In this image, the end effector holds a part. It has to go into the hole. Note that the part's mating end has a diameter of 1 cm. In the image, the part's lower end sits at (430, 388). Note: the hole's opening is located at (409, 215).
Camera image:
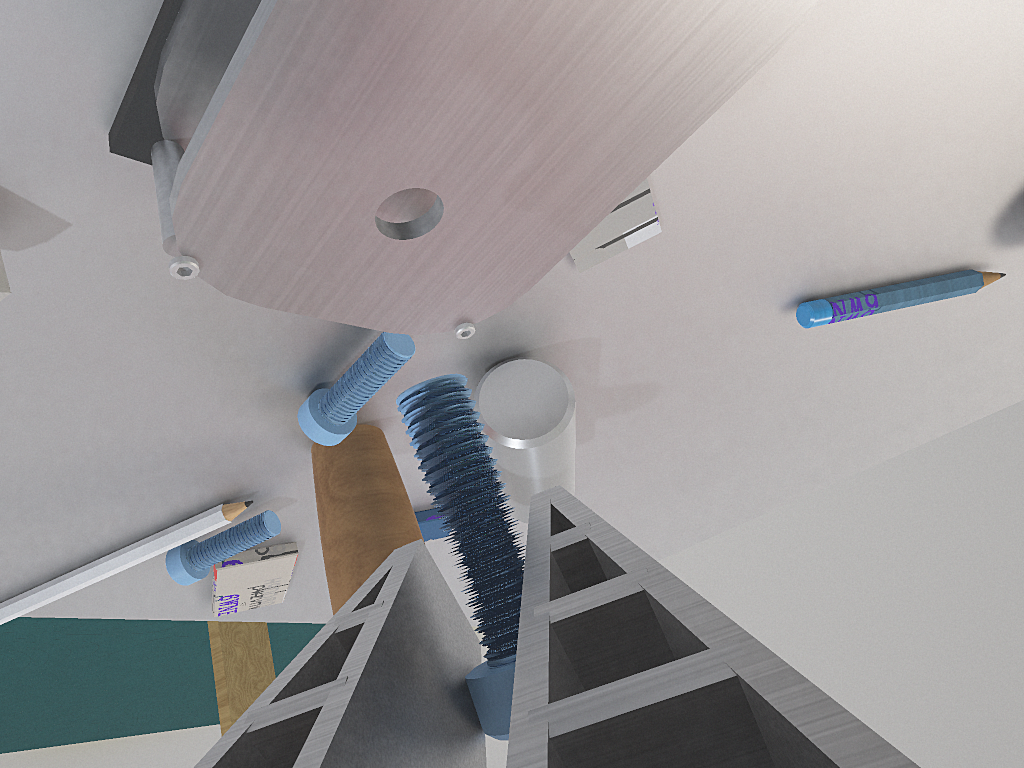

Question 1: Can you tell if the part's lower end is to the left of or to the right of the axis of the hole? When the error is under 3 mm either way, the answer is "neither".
left
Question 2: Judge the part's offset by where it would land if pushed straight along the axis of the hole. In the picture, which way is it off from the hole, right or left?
left
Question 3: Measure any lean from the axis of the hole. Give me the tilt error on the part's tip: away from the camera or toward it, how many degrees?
Toward the camera, 15.2°
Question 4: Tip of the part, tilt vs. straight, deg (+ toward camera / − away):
15.2°
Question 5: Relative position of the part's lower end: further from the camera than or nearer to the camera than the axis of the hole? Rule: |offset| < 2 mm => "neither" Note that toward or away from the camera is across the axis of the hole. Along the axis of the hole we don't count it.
nearer
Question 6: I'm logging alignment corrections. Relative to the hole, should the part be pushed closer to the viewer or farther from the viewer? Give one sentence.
It should be pushed farther from the viewer.
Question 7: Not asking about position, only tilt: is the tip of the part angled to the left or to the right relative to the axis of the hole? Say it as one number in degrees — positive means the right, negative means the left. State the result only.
-1.8
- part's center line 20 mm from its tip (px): (483, 535)
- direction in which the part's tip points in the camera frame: [-0.35, -0.92, 0.20]
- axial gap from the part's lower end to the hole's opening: 33 mm
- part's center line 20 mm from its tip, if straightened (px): (475, 530)
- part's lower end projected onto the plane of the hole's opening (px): (373, 208)
